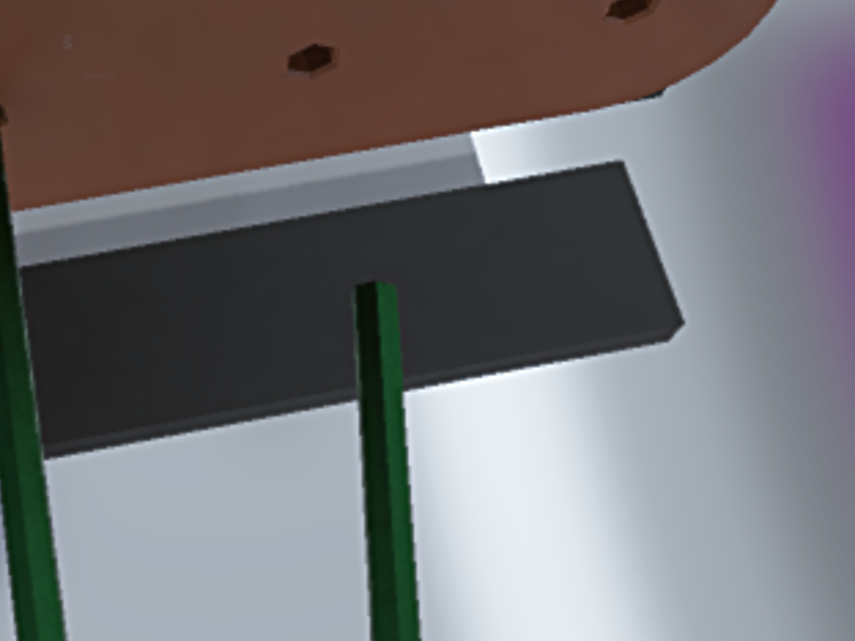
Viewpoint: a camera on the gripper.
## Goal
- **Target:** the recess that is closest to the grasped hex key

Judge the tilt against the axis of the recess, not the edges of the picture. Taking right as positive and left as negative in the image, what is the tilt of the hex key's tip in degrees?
10.5°
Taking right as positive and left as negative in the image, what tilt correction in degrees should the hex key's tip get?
-10.5°
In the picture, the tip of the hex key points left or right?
right
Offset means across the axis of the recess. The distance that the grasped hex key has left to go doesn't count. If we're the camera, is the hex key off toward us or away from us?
away from us
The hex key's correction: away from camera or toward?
Toward the camera.
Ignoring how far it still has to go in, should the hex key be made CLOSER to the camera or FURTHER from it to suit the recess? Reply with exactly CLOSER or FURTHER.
CLOSER
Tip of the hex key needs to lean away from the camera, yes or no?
No
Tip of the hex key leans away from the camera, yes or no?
Yes
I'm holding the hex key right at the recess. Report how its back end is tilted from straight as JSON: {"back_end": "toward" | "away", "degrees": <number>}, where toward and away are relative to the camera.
{"back_end": "toward", "degrees": 2.8}
